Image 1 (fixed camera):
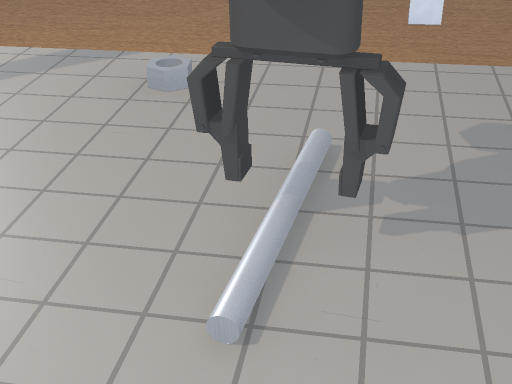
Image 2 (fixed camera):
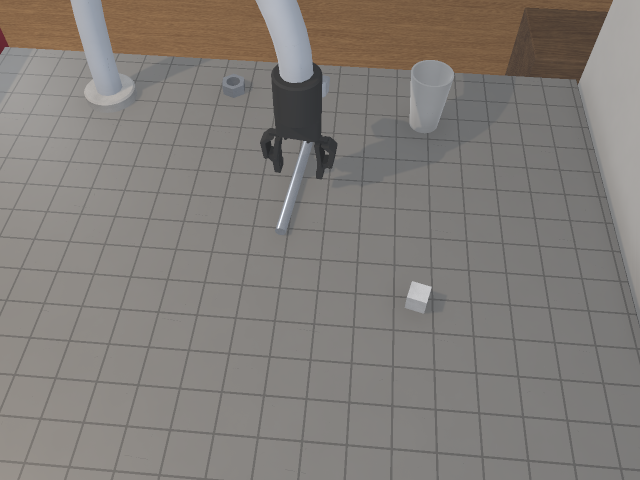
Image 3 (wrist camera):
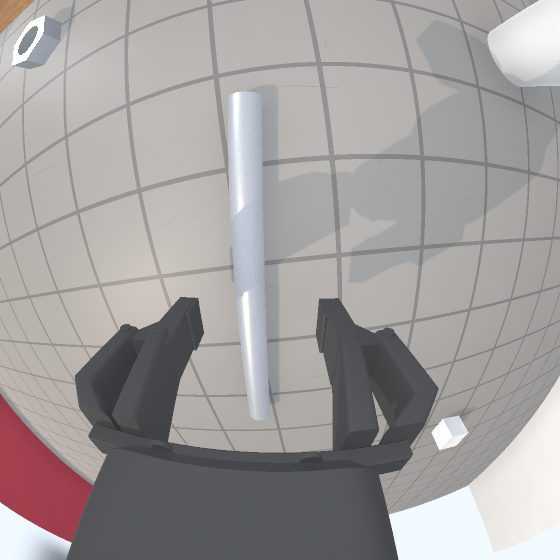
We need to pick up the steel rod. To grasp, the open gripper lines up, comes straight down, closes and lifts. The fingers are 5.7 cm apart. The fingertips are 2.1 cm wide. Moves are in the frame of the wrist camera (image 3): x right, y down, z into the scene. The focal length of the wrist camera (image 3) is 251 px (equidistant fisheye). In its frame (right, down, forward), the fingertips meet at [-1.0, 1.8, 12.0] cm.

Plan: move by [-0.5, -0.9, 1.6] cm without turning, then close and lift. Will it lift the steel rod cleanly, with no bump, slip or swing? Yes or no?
No

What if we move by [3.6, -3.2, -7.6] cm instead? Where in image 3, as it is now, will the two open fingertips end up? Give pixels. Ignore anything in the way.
[262, 200] and [500, 222]

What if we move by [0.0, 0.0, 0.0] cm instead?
[201, 316] and [317, 317]
